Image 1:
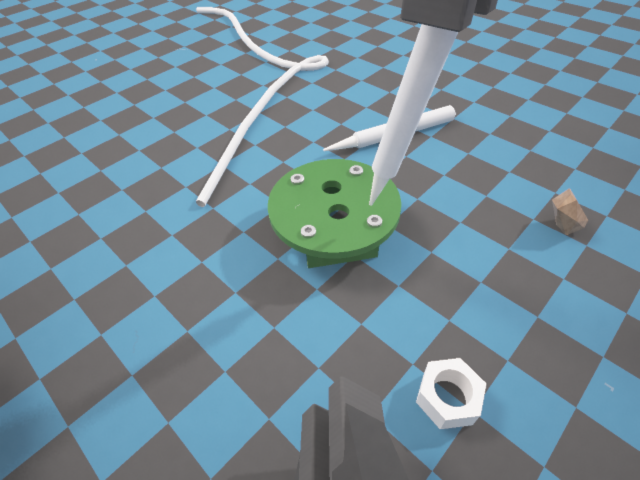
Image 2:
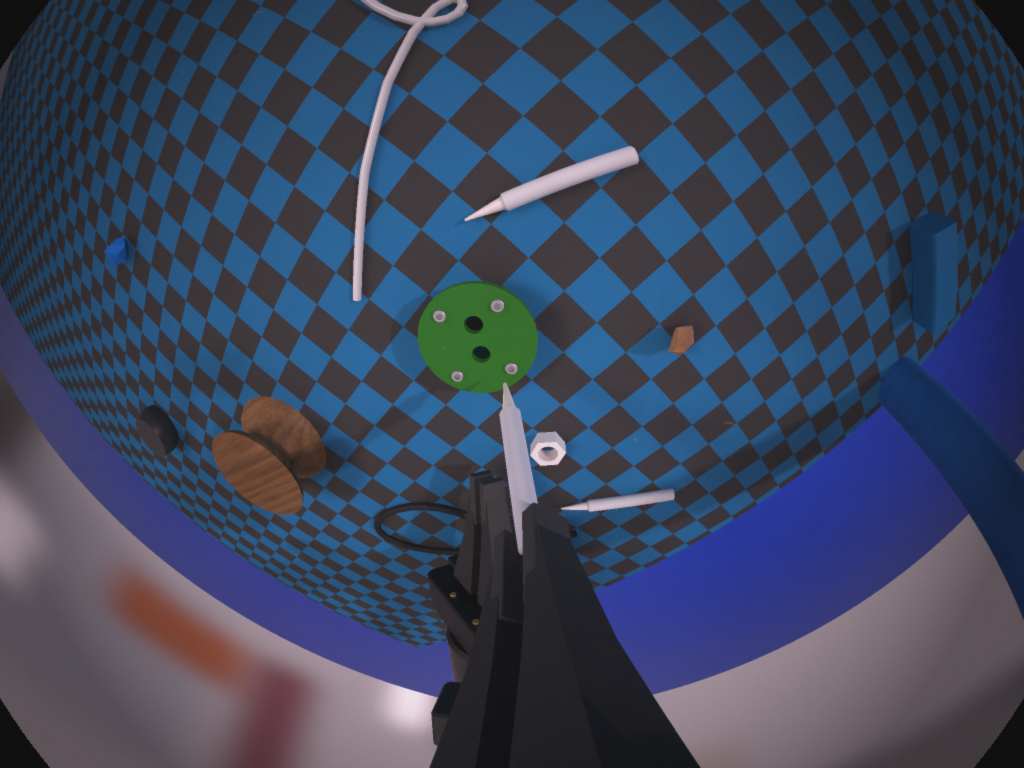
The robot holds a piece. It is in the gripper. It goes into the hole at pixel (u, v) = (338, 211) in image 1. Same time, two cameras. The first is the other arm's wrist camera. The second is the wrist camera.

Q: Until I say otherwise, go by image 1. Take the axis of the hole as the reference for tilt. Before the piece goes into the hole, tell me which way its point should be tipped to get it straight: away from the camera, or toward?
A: Toward

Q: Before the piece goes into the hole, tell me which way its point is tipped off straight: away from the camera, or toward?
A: Away

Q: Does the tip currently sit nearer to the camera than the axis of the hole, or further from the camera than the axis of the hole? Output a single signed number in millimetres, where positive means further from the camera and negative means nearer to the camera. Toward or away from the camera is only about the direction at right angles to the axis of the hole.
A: -8

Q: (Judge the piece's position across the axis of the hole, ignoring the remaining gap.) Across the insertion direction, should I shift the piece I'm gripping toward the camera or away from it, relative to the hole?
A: I should shift it away from the camera.

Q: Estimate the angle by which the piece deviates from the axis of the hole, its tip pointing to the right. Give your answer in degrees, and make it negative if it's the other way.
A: -10

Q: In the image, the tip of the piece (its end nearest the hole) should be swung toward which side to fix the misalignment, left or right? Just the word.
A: right

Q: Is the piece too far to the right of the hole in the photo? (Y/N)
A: Y

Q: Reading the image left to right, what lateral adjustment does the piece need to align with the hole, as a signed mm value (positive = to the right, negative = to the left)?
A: -13 mm
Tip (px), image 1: [370, 204]
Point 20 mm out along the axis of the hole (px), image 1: [338, 175]
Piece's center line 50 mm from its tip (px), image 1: [411, 100]
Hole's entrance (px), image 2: [481, 354]
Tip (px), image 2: [505, 383]
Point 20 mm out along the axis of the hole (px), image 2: [475, 375]
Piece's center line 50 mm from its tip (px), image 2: [518, 467]
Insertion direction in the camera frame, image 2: [0.06, -0.53, 0.85]
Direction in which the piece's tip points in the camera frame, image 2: [-0.12, -0.64, 0.76]
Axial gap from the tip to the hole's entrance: 12 mm
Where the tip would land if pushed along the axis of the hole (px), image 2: [506, 370]
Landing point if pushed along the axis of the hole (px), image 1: [369, 225]
